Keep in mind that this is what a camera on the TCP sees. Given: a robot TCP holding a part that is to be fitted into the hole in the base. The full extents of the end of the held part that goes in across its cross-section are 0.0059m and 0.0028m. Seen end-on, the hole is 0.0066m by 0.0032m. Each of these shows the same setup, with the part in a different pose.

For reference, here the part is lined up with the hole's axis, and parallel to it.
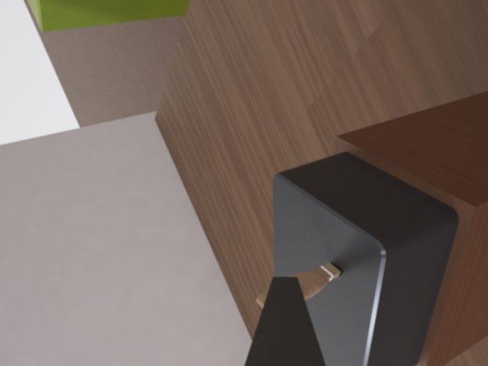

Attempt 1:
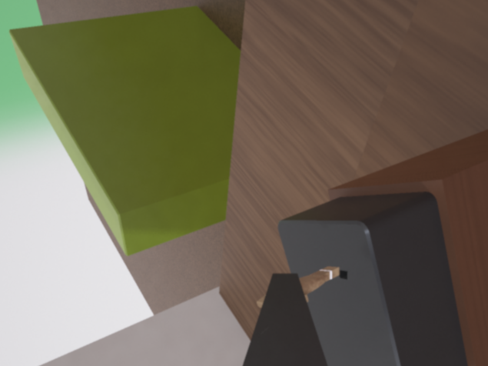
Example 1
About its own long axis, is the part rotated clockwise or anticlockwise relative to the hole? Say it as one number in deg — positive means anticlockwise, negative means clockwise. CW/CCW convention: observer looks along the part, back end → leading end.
3
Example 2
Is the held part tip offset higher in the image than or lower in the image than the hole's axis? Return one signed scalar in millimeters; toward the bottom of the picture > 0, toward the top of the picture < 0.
-2.3
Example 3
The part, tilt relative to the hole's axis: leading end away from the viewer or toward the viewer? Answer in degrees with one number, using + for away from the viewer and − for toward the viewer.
0
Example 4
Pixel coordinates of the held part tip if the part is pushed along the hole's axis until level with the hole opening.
(354, 261)
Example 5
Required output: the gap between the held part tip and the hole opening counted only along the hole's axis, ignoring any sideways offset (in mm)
8.1

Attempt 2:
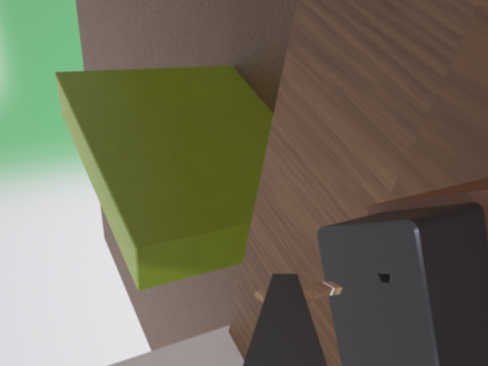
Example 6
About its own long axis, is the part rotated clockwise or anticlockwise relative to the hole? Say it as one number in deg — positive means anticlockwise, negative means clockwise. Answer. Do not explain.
-15
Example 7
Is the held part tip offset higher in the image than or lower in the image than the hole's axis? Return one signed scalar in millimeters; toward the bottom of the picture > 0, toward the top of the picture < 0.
-1.8
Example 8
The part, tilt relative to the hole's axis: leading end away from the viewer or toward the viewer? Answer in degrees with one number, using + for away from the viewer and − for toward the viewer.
3
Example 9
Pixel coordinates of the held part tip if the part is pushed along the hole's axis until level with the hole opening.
(383, 273)
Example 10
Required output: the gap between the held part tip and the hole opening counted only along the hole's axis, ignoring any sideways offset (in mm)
19.9

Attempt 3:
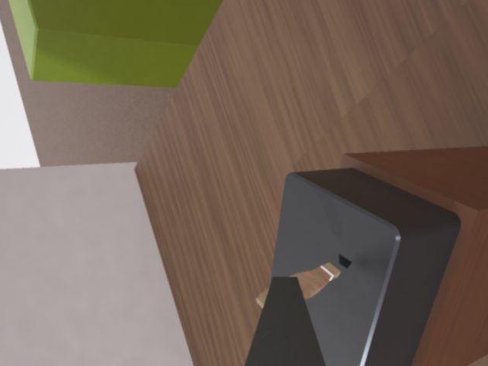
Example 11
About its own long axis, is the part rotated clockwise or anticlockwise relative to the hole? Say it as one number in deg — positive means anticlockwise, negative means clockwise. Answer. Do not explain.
-4
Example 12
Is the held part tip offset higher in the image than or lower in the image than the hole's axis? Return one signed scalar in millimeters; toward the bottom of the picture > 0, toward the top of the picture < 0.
1.9
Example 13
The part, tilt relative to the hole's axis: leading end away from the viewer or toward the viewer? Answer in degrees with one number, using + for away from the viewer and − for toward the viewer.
-9
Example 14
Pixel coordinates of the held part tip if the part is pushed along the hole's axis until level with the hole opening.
(348, 267)
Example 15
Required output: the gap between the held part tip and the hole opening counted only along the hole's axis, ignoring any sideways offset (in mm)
6.0

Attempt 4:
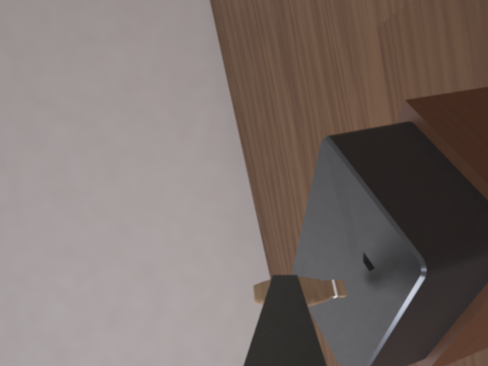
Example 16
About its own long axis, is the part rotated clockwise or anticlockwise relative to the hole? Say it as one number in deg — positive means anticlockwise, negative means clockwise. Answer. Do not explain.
-1
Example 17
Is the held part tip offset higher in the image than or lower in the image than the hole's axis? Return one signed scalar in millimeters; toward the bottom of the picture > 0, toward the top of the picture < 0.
5.6
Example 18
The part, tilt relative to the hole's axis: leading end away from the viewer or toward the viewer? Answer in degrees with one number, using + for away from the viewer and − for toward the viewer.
-10
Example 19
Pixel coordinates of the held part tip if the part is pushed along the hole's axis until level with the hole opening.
(358, 285)
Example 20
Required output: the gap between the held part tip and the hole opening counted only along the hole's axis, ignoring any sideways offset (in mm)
5.0

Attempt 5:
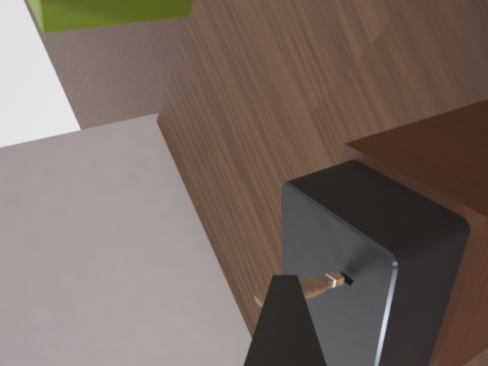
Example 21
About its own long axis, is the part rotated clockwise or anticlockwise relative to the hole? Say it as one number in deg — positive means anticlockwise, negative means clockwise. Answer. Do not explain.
17
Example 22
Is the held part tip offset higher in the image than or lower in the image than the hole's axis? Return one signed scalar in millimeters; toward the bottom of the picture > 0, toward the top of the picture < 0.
-1.1
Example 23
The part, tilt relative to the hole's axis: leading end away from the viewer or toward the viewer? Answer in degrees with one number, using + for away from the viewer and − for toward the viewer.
-6
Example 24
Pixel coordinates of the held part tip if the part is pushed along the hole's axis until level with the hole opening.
(345, 275)
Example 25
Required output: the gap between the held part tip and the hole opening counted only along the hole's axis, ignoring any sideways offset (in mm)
2.3

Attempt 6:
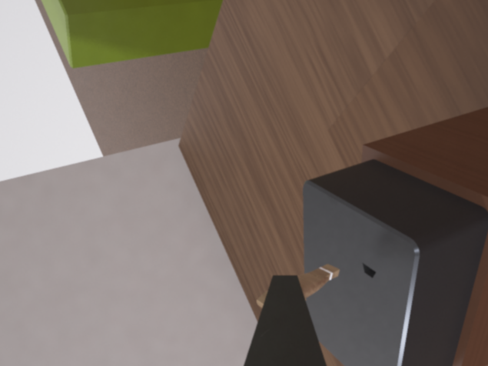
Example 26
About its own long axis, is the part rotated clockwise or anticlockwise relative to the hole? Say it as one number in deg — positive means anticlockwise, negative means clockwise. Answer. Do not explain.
10
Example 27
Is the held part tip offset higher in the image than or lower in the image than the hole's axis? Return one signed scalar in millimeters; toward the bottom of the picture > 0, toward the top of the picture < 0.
-4.9
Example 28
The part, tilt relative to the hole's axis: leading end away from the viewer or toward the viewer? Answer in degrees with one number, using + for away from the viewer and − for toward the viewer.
2
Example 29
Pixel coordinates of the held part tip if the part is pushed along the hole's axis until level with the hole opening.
(358, 259)
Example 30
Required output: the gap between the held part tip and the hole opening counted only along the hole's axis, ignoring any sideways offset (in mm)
10.2

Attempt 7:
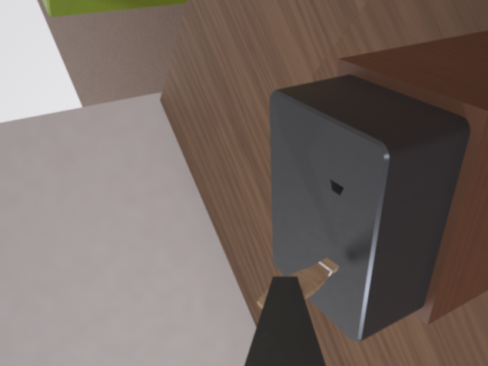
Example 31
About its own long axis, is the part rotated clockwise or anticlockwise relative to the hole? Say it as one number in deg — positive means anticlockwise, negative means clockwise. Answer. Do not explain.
0
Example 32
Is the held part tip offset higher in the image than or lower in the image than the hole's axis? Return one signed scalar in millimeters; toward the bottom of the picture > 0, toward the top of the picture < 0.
21.5
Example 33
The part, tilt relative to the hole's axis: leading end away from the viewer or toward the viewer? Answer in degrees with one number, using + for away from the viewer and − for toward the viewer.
0
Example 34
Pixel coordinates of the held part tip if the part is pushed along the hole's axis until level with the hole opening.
(341, 261)
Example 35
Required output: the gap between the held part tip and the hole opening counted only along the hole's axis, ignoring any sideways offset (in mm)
3.5
